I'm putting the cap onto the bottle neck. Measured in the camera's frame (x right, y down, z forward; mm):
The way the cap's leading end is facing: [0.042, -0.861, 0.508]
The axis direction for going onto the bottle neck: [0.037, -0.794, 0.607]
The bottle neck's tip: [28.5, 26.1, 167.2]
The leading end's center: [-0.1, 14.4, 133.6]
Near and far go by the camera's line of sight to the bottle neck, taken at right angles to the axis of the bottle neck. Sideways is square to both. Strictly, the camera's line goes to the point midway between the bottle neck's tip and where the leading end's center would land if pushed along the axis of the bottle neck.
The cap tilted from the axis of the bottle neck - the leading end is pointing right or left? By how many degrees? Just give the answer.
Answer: right, 1°
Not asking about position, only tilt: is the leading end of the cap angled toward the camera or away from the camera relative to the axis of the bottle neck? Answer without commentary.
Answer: toward
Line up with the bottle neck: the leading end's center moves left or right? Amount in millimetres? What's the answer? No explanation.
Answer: right, 25 mm
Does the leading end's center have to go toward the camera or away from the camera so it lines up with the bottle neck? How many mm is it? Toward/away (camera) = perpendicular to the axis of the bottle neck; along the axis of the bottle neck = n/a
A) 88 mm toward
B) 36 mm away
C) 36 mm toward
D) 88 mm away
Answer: B
